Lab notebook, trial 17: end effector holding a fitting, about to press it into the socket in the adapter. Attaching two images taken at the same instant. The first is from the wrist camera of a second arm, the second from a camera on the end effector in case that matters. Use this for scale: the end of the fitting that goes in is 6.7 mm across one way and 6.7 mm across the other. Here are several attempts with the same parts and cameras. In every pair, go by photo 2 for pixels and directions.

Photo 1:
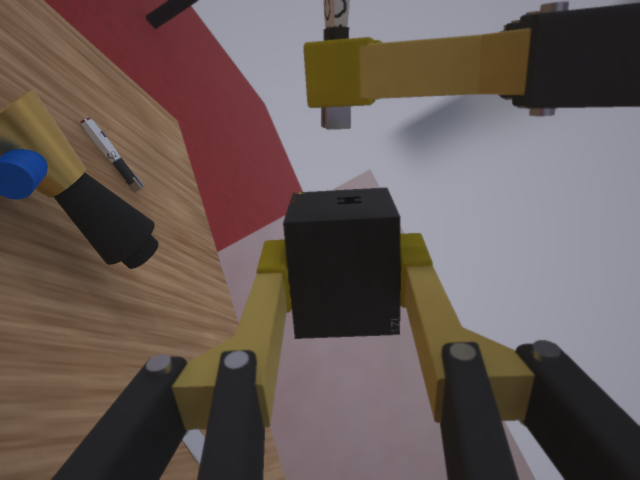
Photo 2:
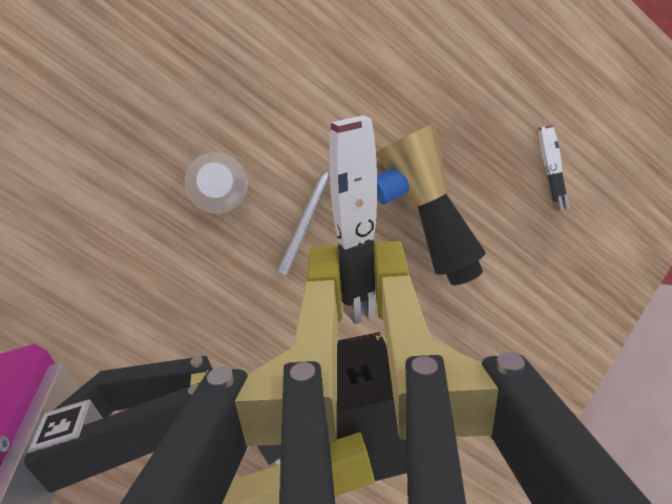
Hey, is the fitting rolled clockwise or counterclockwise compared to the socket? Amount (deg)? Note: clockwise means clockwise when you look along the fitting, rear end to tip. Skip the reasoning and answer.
16 deg counterclockwise
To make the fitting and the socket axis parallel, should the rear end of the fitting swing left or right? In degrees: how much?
1 deg left
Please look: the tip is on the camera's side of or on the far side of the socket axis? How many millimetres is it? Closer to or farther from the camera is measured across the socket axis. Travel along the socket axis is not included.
3.2 mm to the far side
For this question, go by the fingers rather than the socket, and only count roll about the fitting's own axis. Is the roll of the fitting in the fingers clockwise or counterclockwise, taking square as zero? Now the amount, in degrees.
29 deg counterclockwise
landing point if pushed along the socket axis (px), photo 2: (362, 366)
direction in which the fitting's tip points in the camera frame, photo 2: [0.06, 0.84, 0.54]

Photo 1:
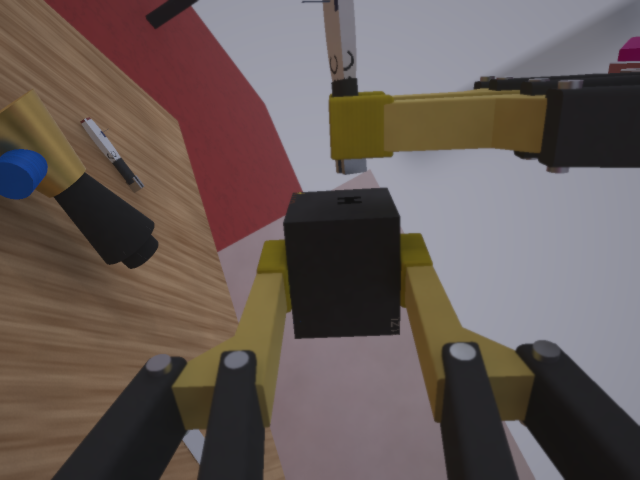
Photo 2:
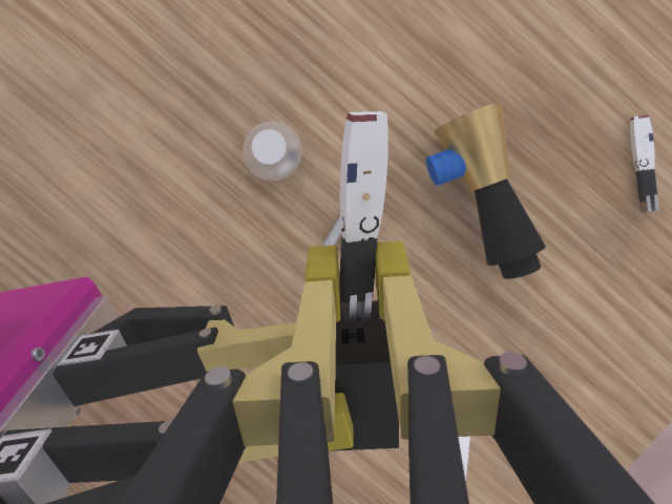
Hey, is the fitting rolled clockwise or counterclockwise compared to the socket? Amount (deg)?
22 deg counterclockwise
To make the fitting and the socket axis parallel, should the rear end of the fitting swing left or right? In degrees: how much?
6 deg left
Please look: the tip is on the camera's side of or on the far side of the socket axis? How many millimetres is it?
1.0 mm to the camera's side
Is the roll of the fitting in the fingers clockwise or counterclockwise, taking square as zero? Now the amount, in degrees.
22 deg counterclockwise
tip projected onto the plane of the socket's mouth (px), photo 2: (356, 337)
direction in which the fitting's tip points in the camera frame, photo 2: [-0.03, 0.89, 0.44]

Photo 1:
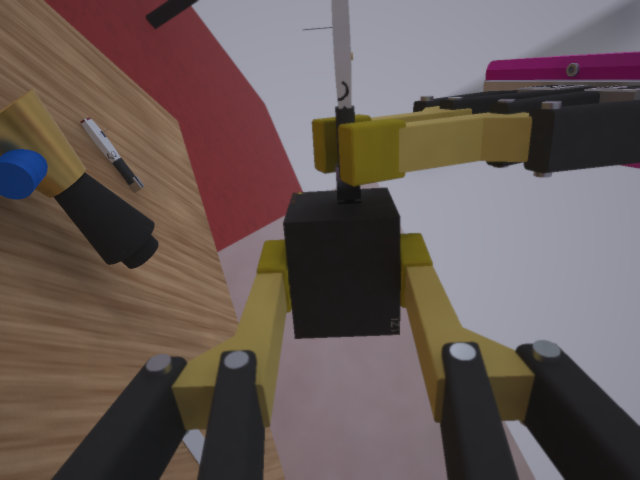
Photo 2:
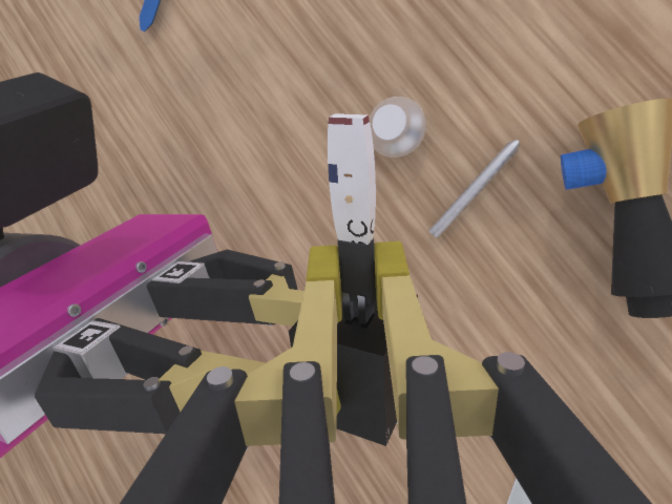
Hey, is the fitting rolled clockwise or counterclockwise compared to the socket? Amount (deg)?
0 deg
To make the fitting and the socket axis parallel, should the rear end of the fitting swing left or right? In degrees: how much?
0 deg
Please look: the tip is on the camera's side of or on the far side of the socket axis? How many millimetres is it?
0.1 mm to the far side
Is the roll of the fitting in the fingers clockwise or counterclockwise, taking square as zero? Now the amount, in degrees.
25 deg clockwise
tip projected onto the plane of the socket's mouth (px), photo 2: (359, 318)
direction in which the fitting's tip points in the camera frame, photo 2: [0.07, 0.87, 0.48]
